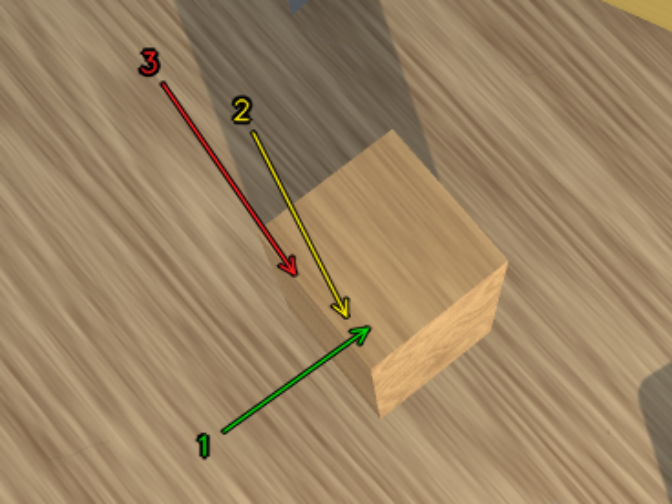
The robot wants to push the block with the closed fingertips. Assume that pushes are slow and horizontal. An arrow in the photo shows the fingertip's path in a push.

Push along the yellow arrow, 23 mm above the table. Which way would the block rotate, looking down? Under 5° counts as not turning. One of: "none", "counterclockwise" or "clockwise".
counterclockwise
